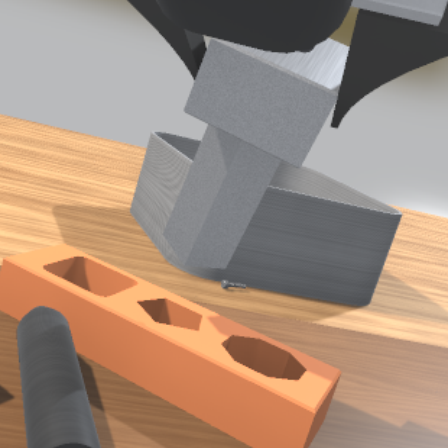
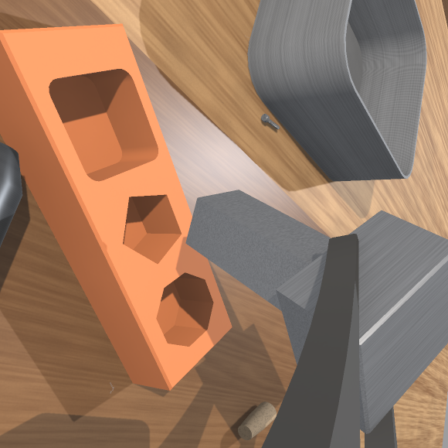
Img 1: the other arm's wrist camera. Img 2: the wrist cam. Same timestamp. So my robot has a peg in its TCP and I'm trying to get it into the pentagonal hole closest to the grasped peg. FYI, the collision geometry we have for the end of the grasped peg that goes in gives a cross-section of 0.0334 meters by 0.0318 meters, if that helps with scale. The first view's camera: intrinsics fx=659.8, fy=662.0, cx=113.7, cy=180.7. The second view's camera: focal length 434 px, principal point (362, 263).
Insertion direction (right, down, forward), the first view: [-0.25, 0.95, 0.20]

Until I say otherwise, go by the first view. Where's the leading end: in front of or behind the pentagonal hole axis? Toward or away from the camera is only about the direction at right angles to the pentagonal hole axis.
Behind

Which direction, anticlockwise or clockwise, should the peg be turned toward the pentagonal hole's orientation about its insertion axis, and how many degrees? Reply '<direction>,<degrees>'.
clockwise,10
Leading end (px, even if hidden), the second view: (217, 222)
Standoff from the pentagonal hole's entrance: 33.4 mm
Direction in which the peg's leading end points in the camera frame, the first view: [-0.25, 0.77, 0.59]

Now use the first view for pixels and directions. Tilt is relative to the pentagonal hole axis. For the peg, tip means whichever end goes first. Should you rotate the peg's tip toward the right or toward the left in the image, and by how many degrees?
Toward the right, 6°

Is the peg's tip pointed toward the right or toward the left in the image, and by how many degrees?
Toward the left, 6°
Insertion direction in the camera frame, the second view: [-0.92, -0.04, 0.38]
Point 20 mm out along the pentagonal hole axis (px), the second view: (185, 227)
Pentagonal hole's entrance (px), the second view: (152, 226)

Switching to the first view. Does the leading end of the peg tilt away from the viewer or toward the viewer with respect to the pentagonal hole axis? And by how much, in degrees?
24° away

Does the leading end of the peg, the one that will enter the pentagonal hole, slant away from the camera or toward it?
away
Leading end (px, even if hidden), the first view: (196, 247)
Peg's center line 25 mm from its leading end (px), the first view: (214, 208)
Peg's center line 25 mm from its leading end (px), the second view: (252, 243)
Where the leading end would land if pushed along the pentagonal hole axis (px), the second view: (162, 222)
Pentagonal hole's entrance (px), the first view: (171, 313)
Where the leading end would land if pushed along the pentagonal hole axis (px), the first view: (177, 310)
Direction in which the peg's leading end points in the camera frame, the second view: [-0.75, -0.41, 0.52]
